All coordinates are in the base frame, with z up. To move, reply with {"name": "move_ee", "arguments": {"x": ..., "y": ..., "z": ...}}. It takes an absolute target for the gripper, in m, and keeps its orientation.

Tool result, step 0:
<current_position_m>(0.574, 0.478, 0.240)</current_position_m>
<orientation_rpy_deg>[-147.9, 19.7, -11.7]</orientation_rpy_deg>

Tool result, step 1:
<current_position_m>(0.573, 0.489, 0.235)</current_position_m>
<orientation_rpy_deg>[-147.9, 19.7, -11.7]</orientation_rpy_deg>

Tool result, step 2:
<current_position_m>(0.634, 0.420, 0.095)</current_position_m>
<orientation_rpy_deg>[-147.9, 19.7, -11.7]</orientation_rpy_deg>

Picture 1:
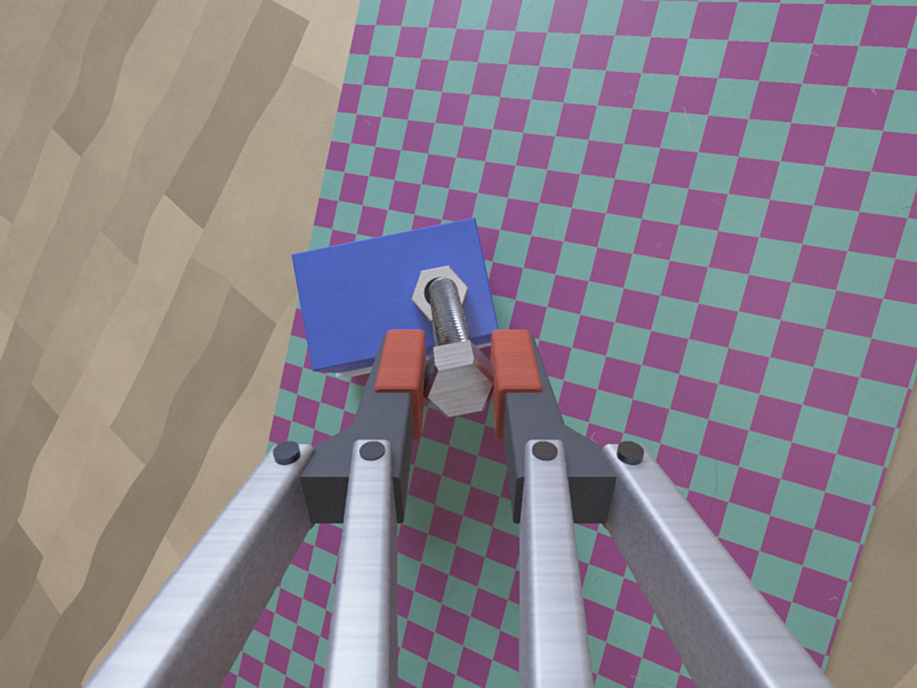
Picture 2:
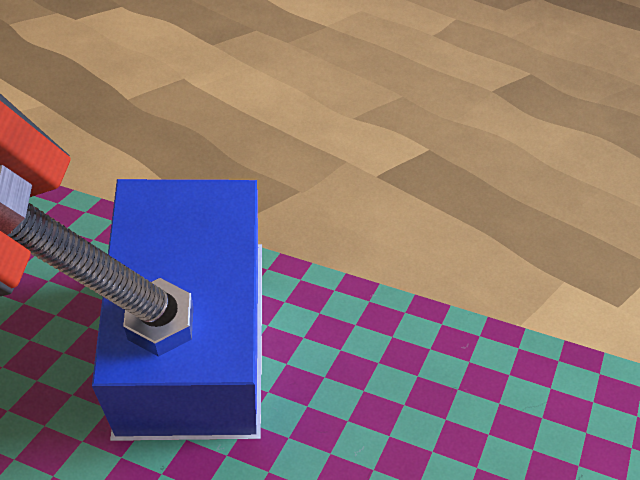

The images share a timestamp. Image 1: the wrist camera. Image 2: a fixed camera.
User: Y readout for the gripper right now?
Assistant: 0.420
